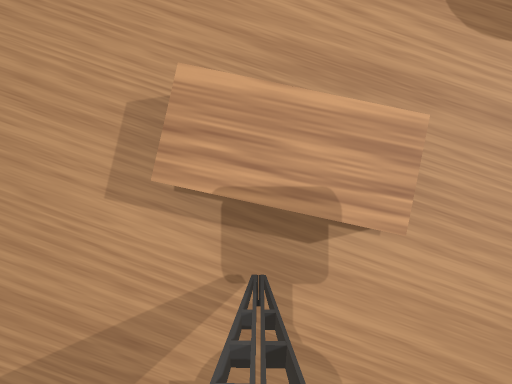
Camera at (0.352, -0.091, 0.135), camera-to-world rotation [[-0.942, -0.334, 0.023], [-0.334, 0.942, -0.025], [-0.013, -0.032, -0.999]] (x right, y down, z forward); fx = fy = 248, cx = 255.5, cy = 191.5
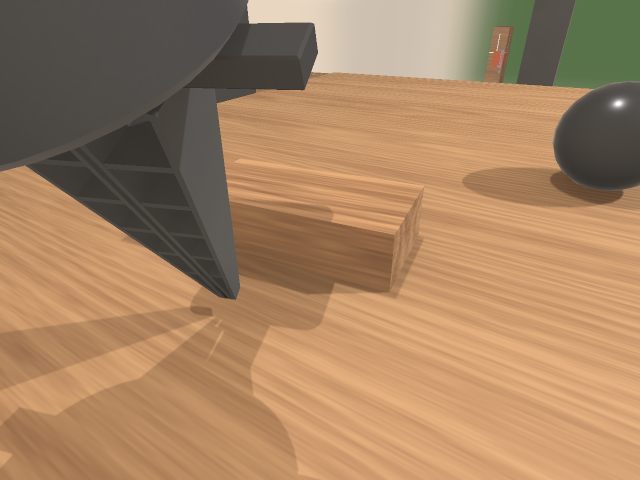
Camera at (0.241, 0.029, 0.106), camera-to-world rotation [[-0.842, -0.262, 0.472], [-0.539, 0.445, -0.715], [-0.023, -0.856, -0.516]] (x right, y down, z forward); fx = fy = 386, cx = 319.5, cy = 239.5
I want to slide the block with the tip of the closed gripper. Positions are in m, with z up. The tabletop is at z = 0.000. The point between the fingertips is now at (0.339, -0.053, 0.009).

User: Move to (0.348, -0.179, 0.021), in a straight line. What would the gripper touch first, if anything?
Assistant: The block

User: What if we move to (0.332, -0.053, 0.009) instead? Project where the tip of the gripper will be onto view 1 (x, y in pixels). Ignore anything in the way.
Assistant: (271, 283)
